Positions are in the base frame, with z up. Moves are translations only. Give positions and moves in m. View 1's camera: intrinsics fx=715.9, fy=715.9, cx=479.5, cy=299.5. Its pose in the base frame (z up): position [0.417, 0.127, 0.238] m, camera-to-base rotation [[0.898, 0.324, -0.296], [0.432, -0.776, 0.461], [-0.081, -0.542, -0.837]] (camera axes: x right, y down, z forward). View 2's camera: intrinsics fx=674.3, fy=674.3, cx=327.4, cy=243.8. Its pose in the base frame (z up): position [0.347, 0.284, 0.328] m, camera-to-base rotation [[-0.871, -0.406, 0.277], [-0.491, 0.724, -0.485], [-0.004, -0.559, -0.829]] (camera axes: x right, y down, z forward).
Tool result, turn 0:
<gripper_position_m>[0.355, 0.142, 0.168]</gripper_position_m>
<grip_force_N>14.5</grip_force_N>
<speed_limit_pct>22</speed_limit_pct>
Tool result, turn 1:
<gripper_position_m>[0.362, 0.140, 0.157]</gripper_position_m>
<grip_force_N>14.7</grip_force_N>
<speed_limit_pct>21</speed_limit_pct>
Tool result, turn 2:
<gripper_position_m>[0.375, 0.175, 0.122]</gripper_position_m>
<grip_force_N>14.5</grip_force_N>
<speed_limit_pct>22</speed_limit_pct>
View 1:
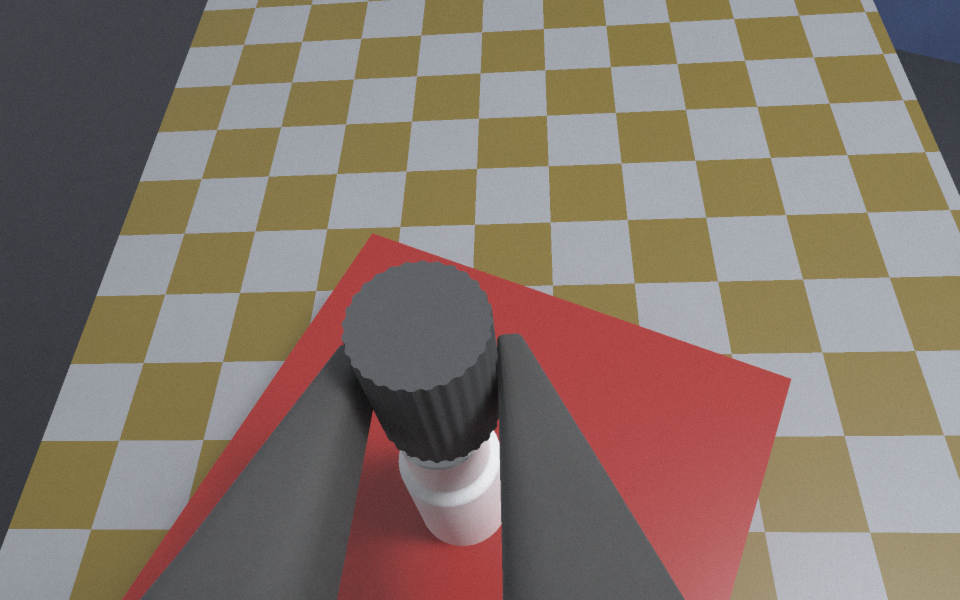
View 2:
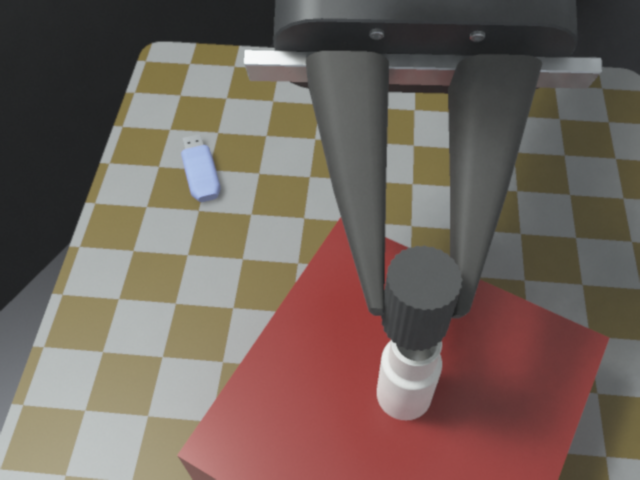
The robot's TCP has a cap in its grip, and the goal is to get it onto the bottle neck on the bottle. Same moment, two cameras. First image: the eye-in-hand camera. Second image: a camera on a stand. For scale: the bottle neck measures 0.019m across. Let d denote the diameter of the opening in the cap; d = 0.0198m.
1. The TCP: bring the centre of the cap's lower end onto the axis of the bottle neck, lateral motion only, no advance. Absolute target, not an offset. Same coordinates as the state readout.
[0.373, 0.175, 0.122]
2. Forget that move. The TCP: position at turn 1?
[0.362, 0.140, 0.157]
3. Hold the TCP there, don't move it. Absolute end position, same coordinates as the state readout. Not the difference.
[0.375, 0.175, 0.122]
